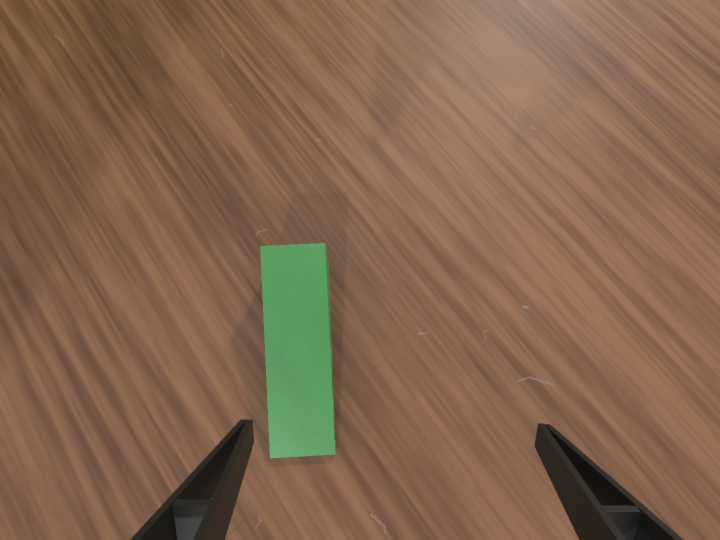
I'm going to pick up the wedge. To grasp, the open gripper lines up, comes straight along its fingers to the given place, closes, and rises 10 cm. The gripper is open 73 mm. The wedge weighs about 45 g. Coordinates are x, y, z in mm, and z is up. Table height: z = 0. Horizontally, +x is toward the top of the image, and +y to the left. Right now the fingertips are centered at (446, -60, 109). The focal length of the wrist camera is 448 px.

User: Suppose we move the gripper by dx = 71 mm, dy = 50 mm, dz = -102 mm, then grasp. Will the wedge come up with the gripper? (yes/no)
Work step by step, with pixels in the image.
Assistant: Open fingertips: (210, 277) and (350, 279)
Their height above the table: 6 mm
Way in: clear.
The fingers overlap it by 23 mm from their tips.
Width at the pads: 33 mm
Once gripped, the pads press on it head-on.
Weight: about 45 g
Center of mass: (299, 324)
The pads can hold that.
Answer: yes

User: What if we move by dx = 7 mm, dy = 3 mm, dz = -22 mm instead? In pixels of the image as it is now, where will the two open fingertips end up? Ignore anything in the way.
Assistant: (261, 404) and (497, 408)

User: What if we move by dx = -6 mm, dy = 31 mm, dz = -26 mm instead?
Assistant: (170, 446) and (405, 450)

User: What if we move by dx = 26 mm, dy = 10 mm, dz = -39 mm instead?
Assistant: (255, 348) and (459, 351)

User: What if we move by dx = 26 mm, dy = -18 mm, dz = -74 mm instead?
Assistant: (336, 358) and (505, 361)

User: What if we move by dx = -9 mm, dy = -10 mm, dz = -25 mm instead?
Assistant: (302, 459) and (541, 463)

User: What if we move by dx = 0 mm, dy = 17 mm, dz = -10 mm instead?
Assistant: (200, 429) and (461, 432)

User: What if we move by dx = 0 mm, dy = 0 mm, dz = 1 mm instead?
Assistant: (252, 432) and (537, 436)
